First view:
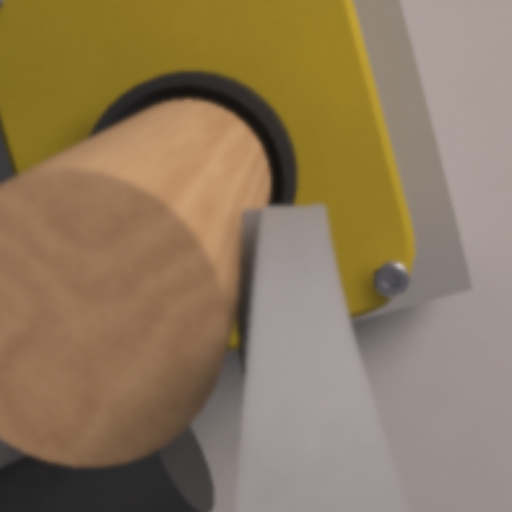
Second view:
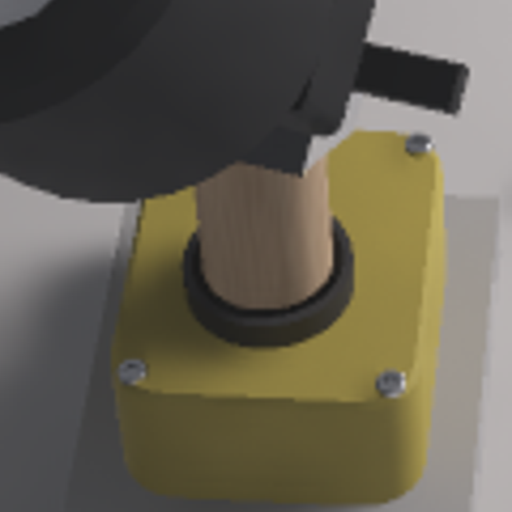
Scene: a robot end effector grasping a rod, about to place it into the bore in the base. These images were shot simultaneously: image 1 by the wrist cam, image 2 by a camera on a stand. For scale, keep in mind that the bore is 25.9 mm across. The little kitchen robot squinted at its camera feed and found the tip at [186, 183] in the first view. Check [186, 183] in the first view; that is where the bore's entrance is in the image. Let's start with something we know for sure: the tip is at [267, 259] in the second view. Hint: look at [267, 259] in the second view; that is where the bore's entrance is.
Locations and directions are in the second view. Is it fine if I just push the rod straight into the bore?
Yes. It's lined up and straight, so guide it straight in.
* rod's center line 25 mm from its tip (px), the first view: [160, 215]
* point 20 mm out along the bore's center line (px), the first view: [166, 207]
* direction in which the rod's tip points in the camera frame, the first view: [-0.01, -0.24, 0.97]
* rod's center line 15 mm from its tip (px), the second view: [263, 209]
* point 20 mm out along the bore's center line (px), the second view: [261, 193]
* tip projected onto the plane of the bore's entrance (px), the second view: [267, 259]
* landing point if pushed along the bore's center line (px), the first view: [186, 183]
